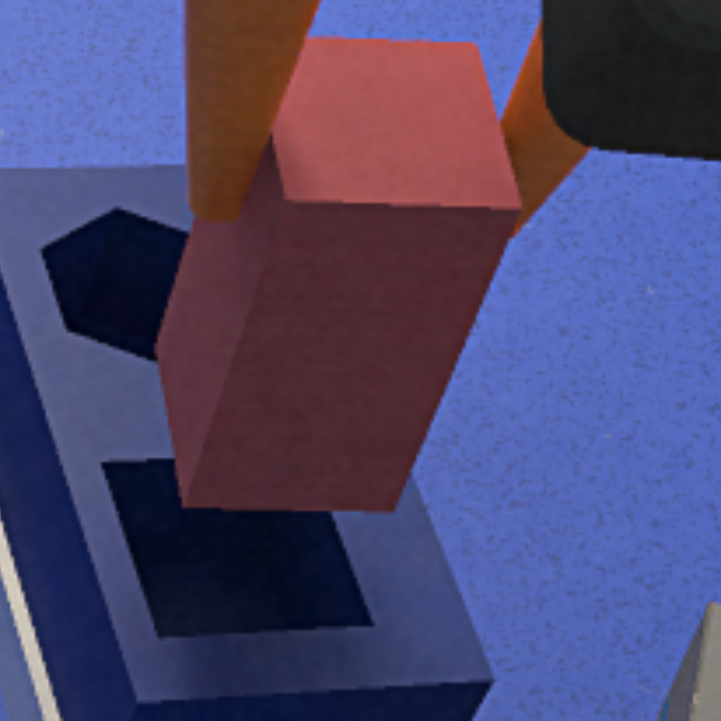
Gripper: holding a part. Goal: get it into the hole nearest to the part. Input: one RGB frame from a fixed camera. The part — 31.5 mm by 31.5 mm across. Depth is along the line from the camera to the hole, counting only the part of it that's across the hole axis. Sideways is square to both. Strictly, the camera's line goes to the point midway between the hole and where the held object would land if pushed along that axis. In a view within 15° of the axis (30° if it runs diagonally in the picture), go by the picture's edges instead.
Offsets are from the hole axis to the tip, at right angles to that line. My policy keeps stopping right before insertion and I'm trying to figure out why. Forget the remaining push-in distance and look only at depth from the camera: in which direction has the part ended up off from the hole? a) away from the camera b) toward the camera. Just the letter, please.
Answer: a
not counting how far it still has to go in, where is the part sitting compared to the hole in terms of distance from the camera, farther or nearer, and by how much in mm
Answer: farther, 4 mm
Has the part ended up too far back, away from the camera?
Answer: Yes
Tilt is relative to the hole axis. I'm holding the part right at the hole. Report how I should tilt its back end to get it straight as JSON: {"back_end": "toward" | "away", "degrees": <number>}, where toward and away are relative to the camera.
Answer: {"back_end": "away", "degrees": 2}
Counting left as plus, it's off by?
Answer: 2 mm
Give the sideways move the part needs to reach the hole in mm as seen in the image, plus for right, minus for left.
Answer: +2 mm
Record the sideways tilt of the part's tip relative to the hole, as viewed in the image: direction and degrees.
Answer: Right, 2°
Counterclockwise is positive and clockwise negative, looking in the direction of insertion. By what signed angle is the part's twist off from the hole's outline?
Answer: -8°
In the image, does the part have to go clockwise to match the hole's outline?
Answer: No.
